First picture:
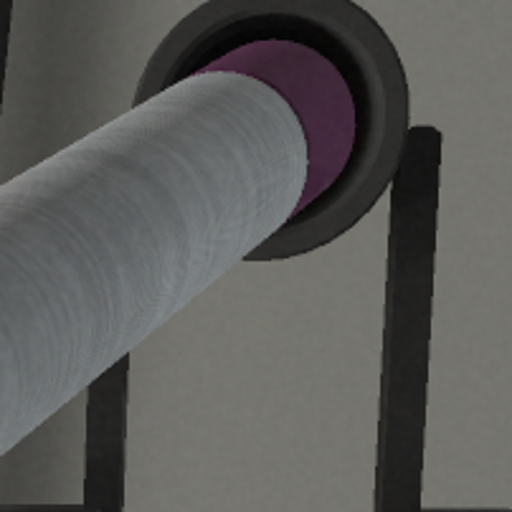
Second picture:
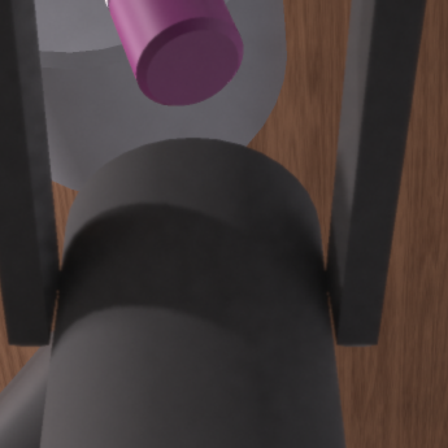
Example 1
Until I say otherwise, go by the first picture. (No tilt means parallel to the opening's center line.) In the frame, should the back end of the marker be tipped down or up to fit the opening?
up

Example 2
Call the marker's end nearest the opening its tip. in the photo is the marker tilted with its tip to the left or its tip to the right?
right

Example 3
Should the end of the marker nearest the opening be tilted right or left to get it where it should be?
left

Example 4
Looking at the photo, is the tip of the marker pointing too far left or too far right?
It's pointing too far right.
